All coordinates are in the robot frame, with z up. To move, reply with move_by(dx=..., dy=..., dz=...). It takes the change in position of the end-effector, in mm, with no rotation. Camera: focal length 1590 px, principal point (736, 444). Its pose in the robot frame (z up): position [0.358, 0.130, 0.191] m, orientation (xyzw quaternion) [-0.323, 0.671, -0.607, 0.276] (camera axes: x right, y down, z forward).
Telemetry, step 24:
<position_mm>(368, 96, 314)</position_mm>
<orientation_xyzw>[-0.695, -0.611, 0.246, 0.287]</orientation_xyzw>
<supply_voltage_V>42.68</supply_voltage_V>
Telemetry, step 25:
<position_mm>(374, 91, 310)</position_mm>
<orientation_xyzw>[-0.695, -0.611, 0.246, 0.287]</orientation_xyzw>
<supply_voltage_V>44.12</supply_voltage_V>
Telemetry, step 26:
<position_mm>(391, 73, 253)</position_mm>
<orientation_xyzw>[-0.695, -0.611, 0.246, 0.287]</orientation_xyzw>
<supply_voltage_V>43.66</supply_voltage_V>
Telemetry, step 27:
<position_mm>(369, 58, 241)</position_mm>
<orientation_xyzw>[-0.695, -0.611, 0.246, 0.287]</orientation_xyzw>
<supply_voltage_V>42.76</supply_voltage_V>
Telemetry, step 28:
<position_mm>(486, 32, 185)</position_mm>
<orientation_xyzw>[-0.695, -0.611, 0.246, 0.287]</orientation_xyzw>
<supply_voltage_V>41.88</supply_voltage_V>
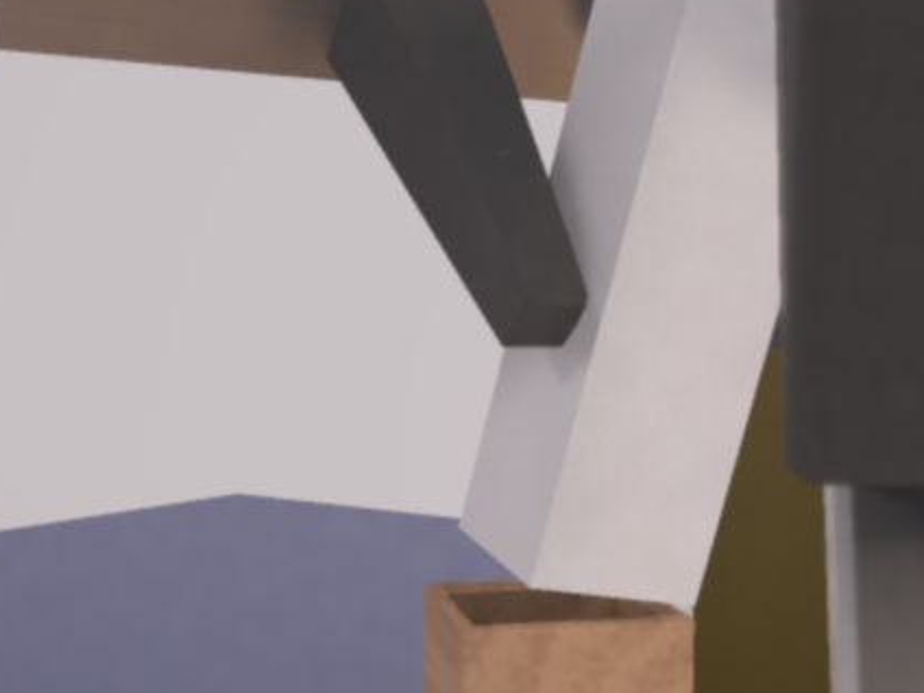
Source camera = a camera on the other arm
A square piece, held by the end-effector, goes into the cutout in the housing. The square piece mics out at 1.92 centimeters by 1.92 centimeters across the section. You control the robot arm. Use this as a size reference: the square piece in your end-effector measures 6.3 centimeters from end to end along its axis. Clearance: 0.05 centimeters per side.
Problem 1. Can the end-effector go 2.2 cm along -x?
move_by(dx=-22, dy=0, dz=0)
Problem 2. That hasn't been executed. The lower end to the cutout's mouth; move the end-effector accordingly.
move_by(dx=8, dy=-3, dz=-5)
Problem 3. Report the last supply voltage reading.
41.88 V
